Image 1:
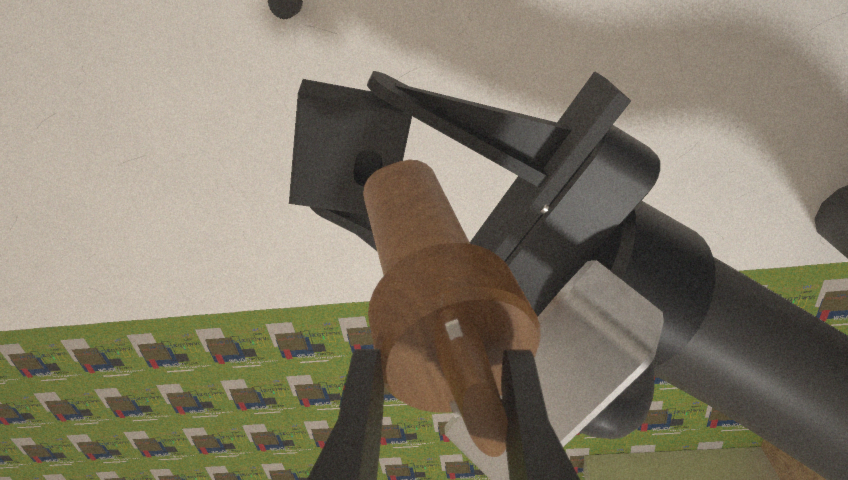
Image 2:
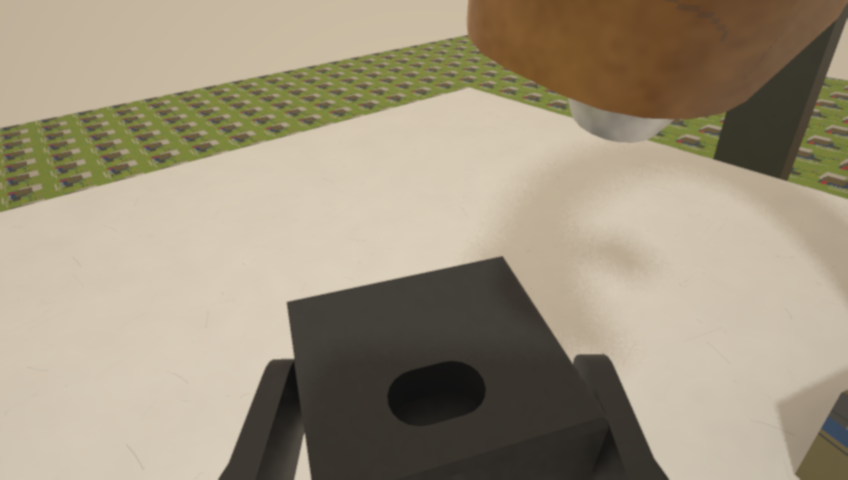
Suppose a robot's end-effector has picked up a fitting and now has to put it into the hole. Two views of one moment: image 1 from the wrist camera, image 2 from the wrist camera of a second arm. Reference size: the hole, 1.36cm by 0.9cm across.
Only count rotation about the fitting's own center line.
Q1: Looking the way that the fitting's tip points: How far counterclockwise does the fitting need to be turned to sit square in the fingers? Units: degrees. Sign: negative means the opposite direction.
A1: -13.7
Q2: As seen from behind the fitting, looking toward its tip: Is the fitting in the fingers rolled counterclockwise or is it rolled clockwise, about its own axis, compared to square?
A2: Counterclockwise
